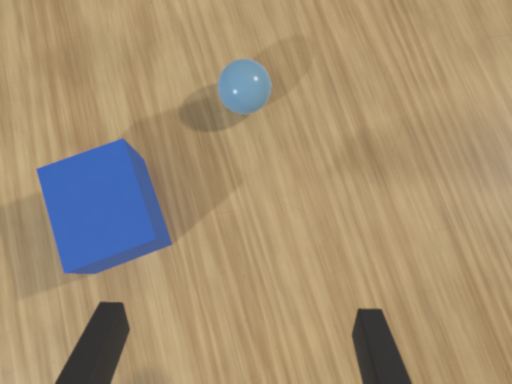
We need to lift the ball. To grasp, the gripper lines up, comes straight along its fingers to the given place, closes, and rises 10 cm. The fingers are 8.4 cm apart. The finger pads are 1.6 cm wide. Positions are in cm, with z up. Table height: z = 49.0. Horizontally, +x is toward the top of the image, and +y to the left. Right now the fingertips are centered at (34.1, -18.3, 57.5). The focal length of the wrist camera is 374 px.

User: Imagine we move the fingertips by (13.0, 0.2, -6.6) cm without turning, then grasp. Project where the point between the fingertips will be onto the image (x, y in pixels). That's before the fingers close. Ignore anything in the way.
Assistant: (243, 85)

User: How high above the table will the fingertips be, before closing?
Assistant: 2.0 cm

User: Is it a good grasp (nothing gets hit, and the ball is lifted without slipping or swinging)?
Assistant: Yes.

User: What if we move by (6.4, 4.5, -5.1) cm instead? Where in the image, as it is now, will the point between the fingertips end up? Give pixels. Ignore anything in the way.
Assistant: (162, 184)

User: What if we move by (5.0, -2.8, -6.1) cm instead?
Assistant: (295, 212)

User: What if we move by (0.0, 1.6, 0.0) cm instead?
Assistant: (195, 319)

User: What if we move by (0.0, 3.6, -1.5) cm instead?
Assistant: (154, 316)

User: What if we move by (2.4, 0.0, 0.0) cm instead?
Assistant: (240, 254)

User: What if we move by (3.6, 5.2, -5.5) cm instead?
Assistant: (148, 236)

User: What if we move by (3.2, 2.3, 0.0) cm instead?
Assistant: (181, 232)

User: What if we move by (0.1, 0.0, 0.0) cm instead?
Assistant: (240, 318)
